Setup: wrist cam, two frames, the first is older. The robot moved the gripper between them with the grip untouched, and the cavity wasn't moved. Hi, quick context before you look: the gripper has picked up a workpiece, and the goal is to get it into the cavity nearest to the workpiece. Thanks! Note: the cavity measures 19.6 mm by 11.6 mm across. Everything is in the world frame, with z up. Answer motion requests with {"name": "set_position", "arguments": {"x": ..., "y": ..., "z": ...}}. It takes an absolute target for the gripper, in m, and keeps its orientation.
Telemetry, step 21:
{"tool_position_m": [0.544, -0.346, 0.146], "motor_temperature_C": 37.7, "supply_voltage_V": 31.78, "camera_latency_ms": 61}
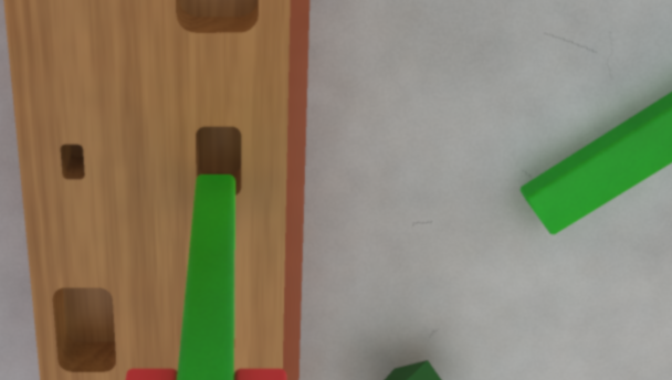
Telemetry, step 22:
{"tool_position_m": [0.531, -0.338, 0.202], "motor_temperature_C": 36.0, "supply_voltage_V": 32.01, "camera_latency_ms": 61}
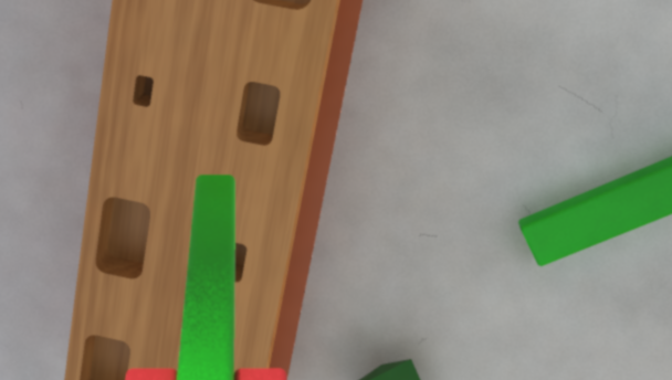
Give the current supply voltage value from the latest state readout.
32.01 V

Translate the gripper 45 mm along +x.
{"name": "set_position", "arguments": {"x": 0.576, "y": -0.338, "z": 0.202}}

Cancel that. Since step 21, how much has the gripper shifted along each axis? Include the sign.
[-0.013, 0.008, 0.056]

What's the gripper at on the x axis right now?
0.531
